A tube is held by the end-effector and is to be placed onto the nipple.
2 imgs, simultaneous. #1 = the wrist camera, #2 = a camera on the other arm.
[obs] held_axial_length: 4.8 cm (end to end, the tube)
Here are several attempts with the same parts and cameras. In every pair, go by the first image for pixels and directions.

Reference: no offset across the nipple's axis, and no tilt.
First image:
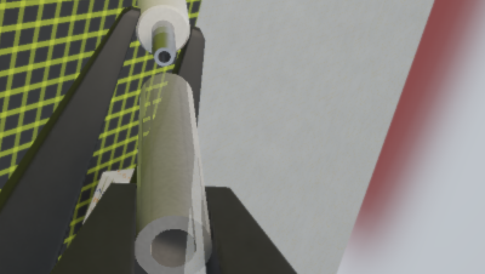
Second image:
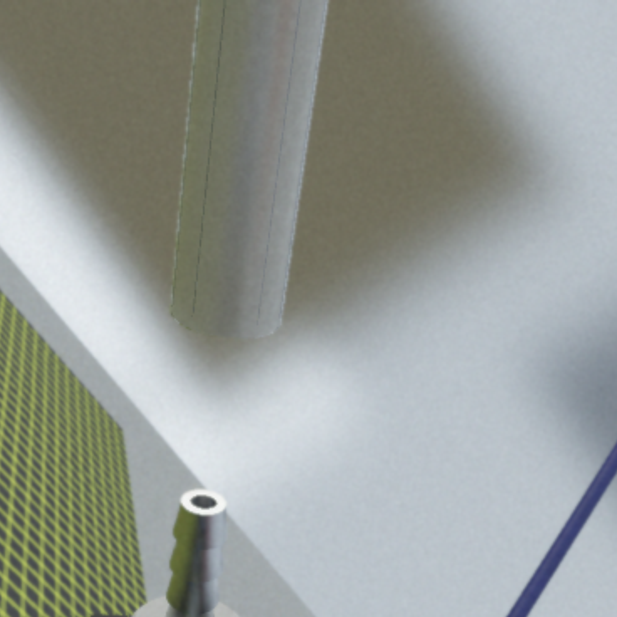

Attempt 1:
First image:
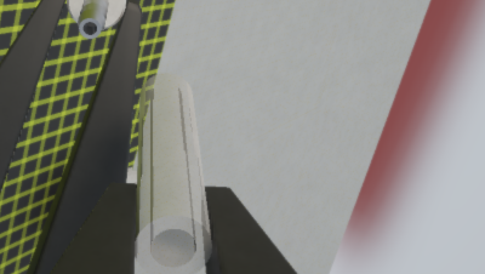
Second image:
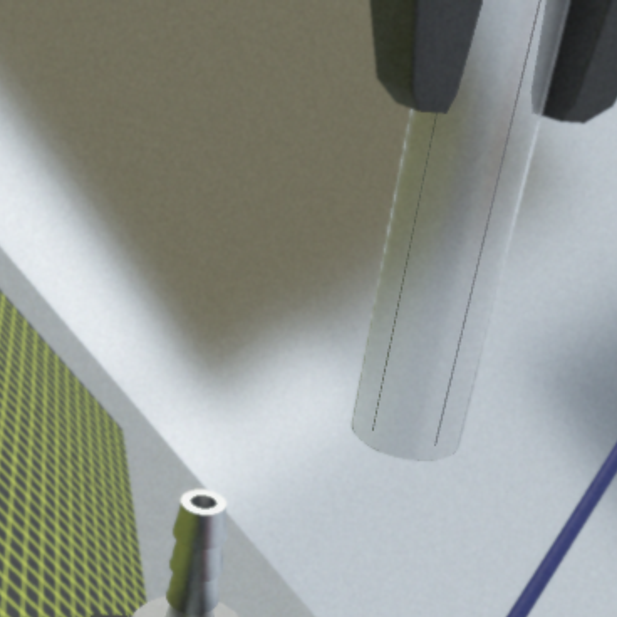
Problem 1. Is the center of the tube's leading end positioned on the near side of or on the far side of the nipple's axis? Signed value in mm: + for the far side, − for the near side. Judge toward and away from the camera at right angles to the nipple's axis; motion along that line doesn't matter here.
9

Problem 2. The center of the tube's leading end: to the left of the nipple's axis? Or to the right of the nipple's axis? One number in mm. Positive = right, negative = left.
17

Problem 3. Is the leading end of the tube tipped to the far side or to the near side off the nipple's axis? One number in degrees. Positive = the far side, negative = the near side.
0
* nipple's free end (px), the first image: (90, 28)
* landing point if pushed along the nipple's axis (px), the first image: (165, 72)
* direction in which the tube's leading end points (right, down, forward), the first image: [-0.08, -0.33, 0.94]

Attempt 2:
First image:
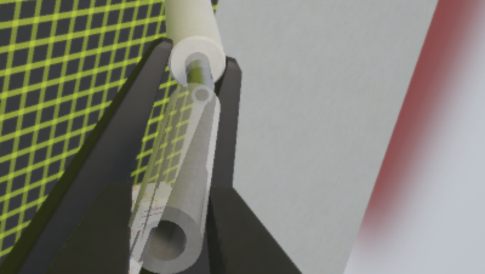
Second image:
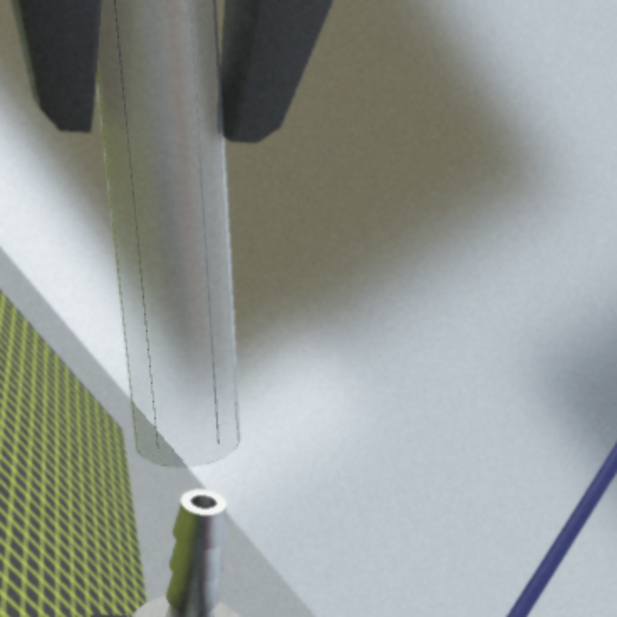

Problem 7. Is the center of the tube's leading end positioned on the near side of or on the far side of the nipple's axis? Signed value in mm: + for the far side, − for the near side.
-1

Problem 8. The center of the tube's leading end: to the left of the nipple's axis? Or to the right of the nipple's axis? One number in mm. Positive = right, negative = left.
-2

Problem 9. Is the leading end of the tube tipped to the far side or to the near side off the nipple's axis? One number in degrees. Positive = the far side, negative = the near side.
5
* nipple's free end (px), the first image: (202, 95)
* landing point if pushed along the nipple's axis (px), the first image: (192, 92)
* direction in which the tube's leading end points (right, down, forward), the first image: [0.06, -0.26, 0.96]

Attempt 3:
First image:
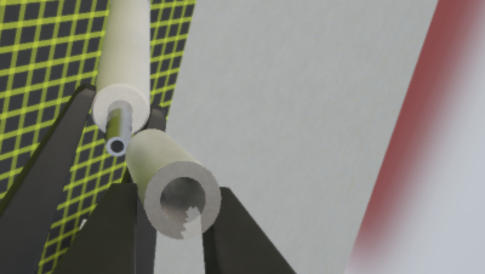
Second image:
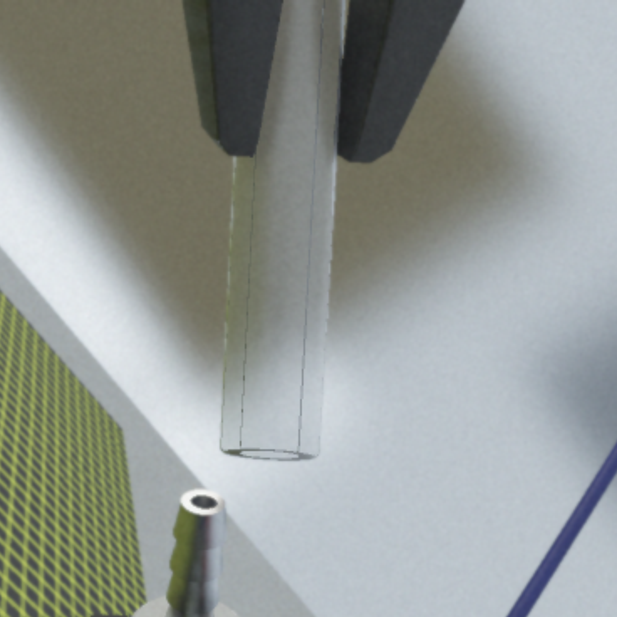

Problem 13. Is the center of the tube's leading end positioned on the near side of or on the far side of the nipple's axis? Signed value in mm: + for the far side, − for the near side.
-1

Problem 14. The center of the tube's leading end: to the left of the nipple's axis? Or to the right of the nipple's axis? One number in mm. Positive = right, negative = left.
7

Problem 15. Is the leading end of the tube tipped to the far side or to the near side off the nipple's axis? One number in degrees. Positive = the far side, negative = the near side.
22
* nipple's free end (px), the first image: (117, 146)
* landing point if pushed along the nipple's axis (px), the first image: (151, 143)
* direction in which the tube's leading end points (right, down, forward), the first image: [-0.18, 0.07, 0.98]

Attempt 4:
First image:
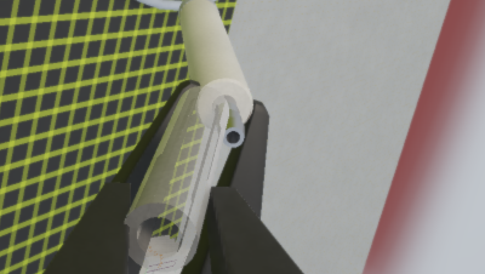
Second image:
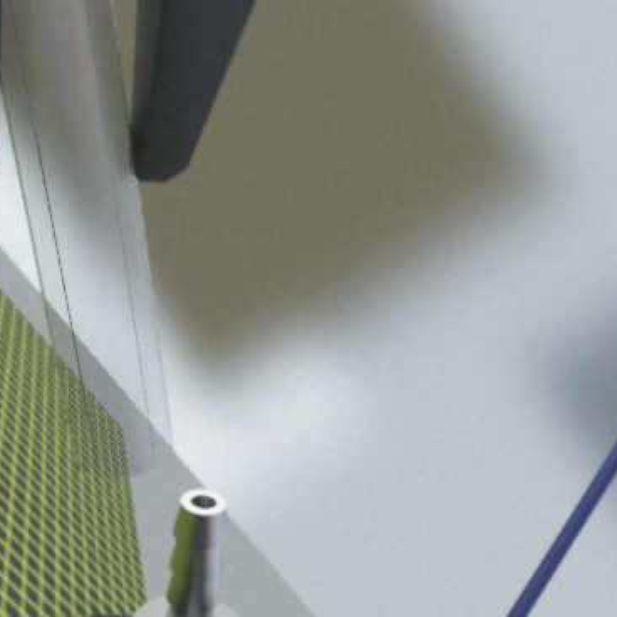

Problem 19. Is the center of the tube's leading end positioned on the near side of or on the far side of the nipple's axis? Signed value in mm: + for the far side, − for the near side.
-9

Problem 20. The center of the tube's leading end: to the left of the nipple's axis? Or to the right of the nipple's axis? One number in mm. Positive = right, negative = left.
-5

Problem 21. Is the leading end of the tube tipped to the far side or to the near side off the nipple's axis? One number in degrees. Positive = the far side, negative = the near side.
4
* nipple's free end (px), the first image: (233, 137)
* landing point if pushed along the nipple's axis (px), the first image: (202, 105)
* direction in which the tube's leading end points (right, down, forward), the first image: [0.12, -0.24, 0.96]
